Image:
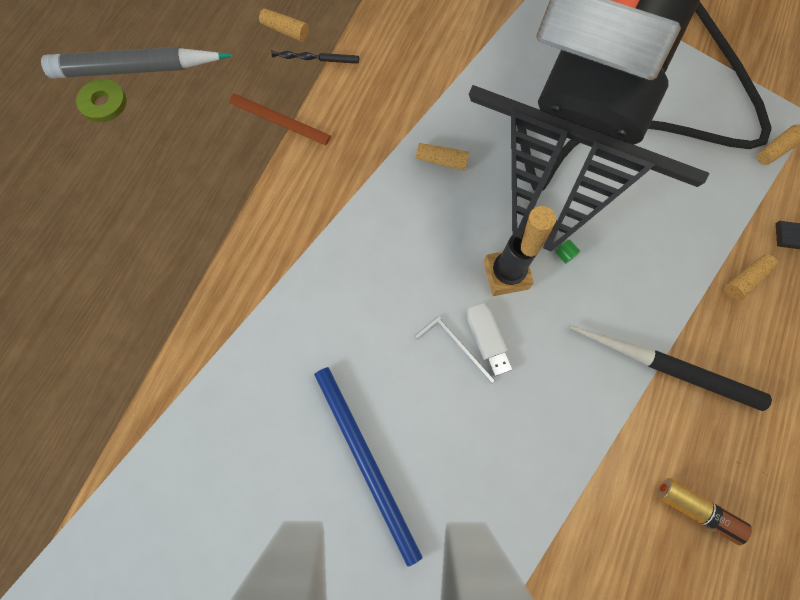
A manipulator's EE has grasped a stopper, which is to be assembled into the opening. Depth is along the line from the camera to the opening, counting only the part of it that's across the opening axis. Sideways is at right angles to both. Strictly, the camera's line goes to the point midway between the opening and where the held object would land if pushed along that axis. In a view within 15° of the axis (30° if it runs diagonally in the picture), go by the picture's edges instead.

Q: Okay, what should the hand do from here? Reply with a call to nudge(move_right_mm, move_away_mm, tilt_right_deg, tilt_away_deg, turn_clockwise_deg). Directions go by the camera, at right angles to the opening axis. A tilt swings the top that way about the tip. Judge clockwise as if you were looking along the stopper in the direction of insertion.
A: nudge(-3.9, 1.9, 4, 0, 0)
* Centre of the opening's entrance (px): (524, 244)
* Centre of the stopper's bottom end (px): (530, 247)
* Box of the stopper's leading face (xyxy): [520, 238, 540, 256]
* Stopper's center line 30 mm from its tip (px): (540, 223)
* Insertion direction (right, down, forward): [-0.01, 0.30, 0.96]
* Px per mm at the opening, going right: 1.7
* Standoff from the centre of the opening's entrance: 4.8 mm
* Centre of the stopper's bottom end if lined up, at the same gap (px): (526, 241)
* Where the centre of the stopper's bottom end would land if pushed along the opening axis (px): (528, 250)
